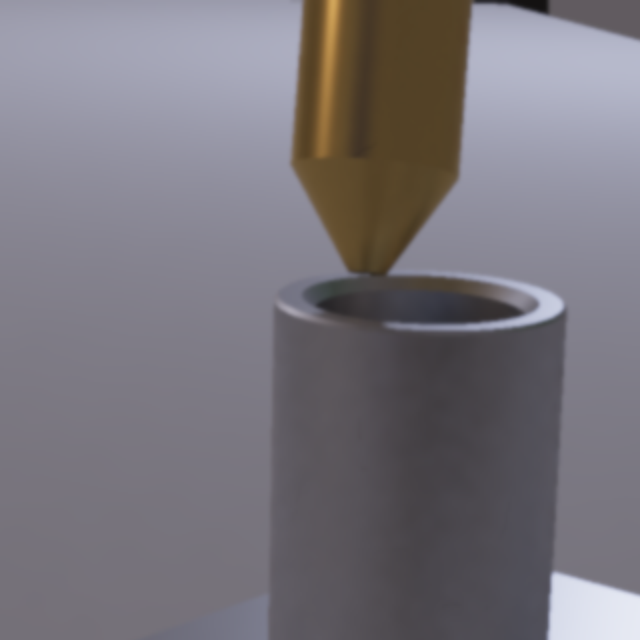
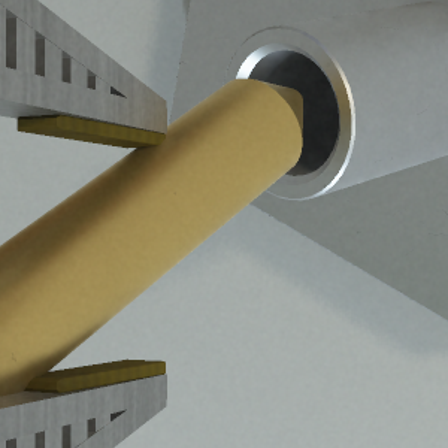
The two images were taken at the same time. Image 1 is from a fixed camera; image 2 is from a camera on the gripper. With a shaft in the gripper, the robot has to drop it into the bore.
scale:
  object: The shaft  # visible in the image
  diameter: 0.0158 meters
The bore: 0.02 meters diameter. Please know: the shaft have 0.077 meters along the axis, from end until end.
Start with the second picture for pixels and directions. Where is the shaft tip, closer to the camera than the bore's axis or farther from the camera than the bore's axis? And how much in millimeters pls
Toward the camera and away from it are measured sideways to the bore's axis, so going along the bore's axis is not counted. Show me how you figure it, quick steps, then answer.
The second picture: tip at (293, 99), bore at (283, 115)
The first picture: tip at (367, 273), bore at (421, 298)
Let g be the gap along the axis, d the offset away from the second picture's camera, and s the offset downward in the second picture
s ≈ -2.0 mm
In the second picture it looks -2.0 mm out along the axis: 0.67 g + 0.74 d + 0.01 s = -2.0
In the first picture it looks 2.1 mm out along the axis: 0.98 g - 0.02 d + 0.21 s = 2.1
Solving: g = 2.5 mm, d = -4.9 mm
So: Closer, 4.9 mm
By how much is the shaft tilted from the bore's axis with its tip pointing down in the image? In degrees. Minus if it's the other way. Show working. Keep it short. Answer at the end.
Tip at (293, 99)
50 mm back along its center line: (73, 270)
If it were straight, that would be at (32, 158)
The difference has a component of 118.4 px down in the image
At about 7.97 px/mm, that's 118.4 / 7.97 = 14.9 mm
Its back end leans asin(14.9 / 50) = 17° that way, so its tip points up in the image
So: -17
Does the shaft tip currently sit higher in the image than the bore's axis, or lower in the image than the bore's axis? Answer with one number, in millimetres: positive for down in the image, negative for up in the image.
-2.0
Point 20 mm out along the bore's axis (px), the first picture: (428, 84)
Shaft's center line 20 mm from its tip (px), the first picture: (383, 59)
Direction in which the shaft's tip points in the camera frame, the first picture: [-0.08, 1.00, -0.01]
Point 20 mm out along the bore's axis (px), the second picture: (194, 136)
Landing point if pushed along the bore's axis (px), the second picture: (304, 96)
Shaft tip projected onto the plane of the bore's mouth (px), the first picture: (366, 299)
